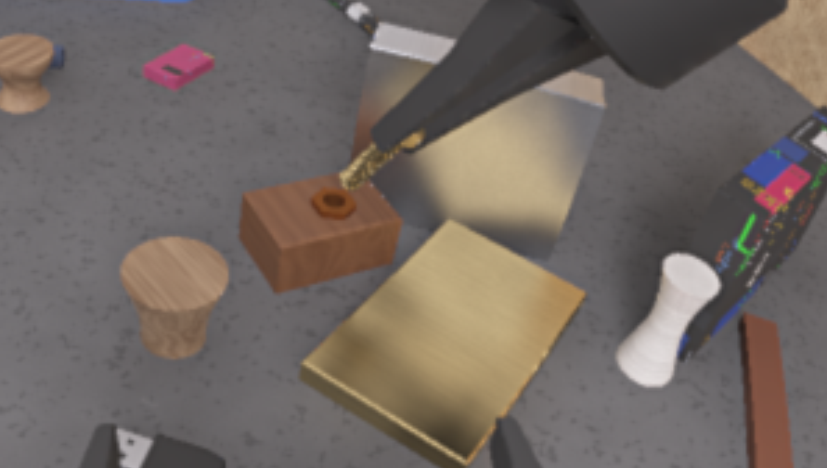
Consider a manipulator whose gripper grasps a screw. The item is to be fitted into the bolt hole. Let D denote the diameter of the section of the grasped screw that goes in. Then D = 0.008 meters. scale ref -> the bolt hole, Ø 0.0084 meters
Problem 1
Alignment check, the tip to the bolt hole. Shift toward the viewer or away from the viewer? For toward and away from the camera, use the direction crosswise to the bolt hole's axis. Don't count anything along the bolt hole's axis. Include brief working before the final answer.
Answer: Tip at [348, 182], bolt hole at [334, 200]
Gap along the axis ≈ 12.7 mm
Pushed straight in, it lands at [342, 211]
Its miss has a component of 9.4 px toward the viewer
Scale that way ≈ 1.71 px/mm
Offset = 9.4 / 1.71 = 5.5 mm
Answer: Away
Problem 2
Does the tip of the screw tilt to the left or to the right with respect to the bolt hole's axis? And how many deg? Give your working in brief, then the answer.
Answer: Tip at [348, 182]
10 mm back along its center line: [366, 165]
If it were straight, that would be at [352, 159]
The difference has a component of 15.1 px to the right
At about 2.96 px/mm, that's 15.1 / 2.96 = 5.1 mm
Its back end leans asin(5.1 / 10) = 31° that way, so its tip points to the left
Answer: Left, 31°
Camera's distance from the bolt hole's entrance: 31.8 cm
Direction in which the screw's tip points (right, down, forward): [-0.57, 0.53, 0.63]
